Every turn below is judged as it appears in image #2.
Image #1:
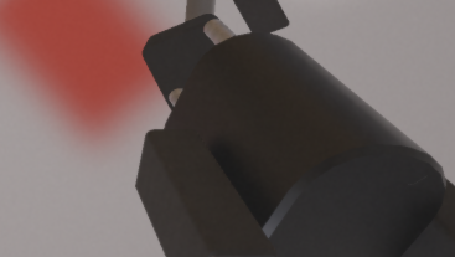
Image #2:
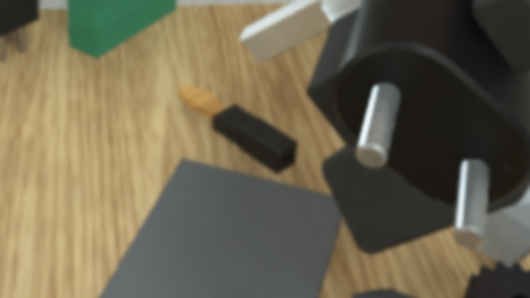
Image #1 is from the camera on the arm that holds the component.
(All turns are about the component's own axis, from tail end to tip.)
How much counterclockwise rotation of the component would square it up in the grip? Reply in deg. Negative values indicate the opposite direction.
-14
